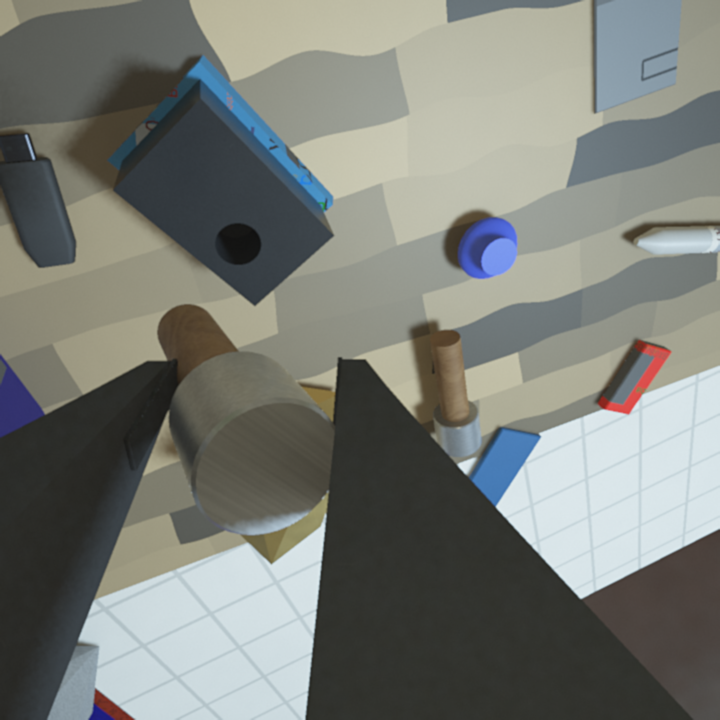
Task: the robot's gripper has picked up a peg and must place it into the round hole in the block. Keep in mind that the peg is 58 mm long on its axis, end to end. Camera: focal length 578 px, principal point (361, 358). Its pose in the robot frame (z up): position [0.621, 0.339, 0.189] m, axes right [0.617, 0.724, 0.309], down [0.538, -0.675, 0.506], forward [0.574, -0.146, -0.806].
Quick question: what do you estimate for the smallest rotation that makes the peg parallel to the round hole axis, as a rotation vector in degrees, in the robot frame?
[18, 1, 0]
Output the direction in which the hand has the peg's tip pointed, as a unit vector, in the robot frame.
[0.02, -0.20, -0.98]
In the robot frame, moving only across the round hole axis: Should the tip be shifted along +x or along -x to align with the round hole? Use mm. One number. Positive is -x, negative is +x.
-12
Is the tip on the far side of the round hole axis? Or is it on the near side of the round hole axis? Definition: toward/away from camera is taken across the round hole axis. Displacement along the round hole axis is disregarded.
near side
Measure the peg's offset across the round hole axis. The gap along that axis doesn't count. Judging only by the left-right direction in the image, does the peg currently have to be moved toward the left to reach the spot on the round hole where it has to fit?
No
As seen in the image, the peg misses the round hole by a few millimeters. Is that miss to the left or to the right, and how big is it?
To the left, 13 mm
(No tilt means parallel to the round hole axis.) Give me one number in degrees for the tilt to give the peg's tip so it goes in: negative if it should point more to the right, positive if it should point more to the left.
-12°
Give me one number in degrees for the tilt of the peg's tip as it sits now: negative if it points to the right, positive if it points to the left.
+12°
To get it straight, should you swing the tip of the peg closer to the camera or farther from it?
closer
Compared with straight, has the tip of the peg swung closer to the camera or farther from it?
farther
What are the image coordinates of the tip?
(187, 331)
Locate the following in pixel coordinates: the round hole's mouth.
(238, 244)
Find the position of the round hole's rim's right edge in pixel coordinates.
(261, 244)
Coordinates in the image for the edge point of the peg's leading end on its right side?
(215, 328)
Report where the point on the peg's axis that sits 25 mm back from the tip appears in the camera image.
(213, 375)
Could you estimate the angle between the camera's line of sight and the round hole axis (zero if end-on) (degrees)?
25
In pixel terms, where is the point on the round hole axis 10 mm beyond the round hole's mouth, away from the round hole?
(240, 260)
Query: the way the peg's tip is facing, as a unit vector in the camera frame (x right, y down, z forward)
[-0.44, -0.35, 0.83]
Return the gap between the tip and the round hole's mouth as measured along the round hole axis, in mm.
51
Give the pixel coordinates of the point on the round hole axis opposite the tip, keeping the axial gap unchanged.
(251, 343)
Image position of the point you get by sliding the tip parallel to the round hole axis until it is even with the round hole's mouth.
(189, 232)
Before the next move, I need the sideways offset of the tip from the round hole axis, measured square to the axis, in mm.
14
